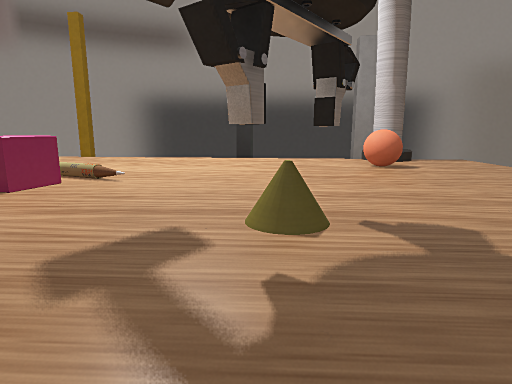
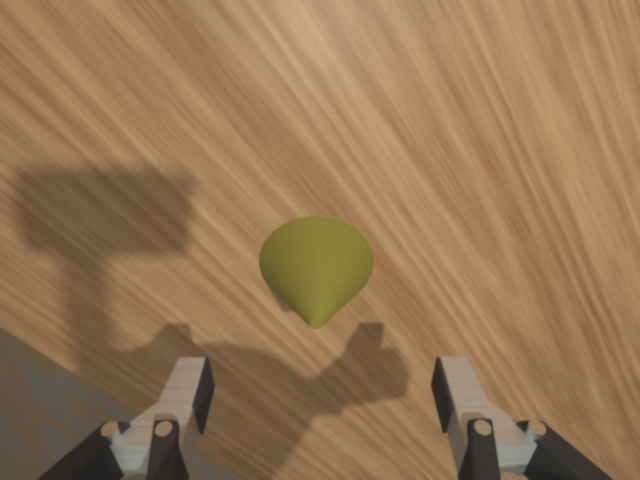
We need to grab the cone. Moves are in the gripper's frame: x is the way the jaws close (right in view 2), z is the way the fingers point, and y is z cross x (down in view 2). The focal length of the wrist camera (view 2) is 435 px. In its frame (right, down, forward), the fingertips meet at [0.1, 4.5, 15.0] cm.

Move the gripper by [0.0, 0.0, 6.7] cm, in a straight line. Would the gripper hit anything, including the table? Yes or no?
Yes

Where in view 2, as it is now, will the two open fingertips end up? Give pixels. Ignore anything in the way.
[241, 256] and [402, 255]
